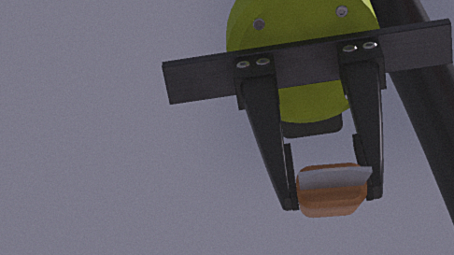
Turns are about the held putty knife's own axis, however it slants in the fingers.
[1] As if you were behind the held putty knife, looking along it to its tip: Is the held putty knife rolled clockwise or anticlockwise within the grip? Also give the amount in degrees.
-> 3° anticlockwise
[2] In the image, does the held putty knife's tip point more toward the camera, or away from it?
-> toward
